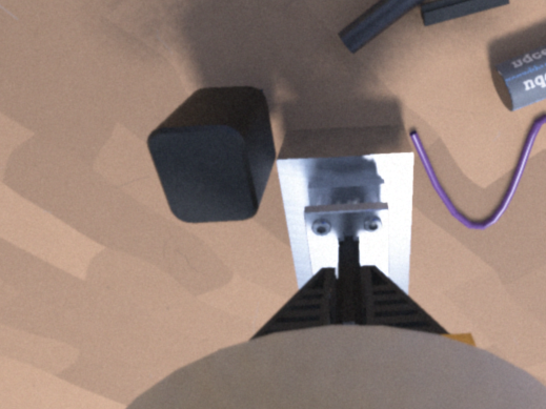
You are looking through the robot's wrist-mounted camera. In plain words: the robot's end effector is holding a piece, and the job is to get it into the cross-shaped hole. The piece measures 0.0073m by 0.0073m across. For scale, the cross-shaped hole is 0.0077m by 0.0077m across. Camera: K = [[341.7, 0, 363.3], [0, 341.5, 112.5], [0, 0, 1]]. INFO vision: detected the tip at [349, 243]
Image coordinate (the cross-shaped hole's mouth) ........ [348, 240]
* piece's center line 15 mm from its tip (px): [349, 282]
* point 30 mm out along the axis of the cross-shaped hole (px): [349, 328]
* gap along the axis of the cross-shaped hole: 0 mm
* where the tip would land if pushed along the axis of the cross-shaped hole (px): [349, 243]
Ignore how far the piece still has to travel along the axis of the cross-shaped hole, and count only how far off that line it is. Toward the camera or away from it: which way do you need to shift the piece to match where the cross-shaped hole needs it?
Toward
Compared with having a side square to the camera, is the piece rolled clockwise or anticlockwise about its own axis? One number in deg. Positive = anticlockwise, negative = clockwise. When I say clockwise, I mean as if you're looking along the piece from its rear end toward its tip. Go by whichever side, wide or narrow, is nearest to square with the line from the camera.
3
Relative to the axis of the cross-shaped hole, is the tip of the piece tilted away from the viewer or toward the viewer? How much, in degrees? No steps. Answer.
0°
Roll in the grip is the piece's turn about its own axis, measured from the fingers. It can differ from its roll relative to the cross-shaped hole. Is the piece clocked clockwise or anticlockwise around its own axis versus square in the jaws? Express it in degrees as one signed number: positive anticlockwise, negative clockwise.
0
